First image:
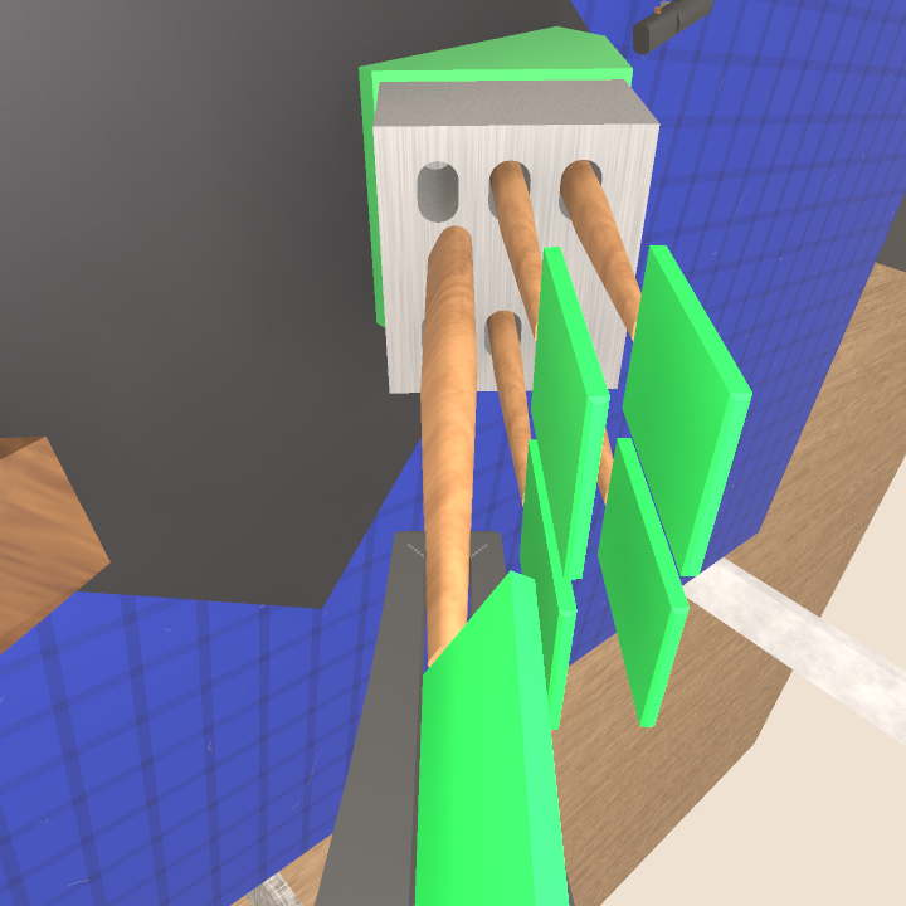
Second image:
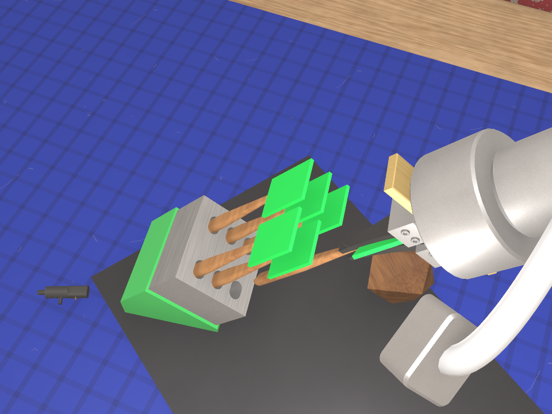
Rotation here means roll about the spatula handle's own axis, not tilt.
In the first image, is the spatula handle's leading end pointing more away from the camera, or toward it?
Away

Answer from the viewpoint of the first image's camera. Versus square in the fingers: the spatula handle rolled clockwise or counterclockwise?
Clockwise

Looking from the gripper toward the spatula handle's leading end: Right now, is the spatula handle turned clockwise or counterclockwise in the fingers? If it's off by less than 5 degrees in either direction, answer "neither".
Clockwise

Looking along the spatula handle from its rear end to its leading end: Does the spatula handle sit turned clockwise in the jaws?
Yes

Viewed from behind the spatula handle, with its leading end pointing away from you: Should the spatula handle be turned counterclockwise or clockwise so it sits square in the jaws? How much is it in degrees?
27 degrees counterclockwise
